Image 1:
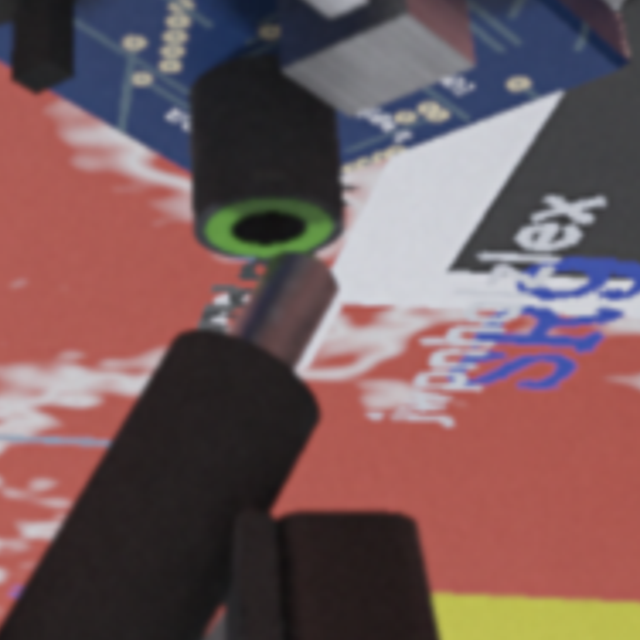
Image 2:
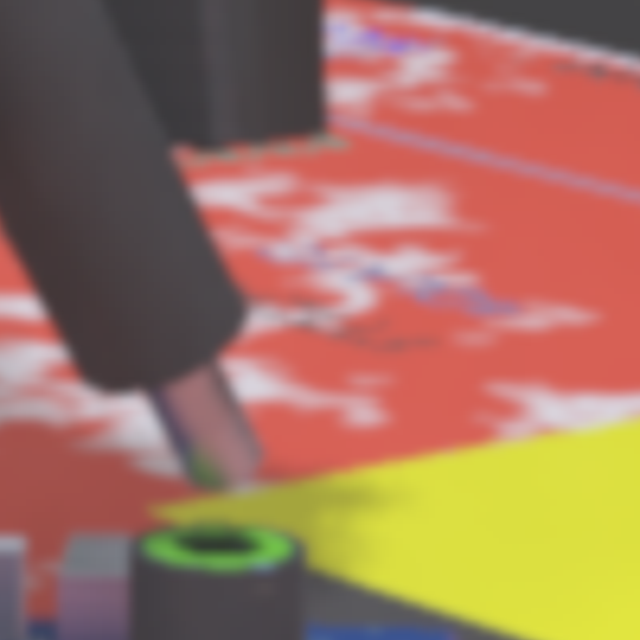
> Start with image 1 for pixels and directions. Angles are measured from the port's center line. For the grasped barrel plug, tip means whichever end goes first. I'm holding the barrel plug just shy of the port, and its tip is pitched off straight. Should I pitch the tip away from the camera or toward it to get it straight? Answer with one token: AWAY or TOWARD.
TOWARD
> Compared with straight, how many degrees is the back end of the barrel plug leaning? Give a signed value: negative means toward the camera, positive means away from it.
-10°
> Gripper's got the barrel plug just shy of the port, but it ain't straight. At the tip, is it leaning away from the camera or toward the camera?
Away
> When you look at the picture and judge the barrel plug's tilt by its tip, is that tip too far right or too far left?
The tip is too far right.
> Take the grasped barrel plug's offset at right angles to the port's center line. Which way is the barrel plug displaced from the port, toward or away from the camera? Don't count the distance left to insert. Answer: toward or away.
toward
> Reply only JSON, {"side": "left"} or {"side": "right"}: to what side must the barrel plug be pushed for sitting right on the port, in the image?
{"side": "left"}
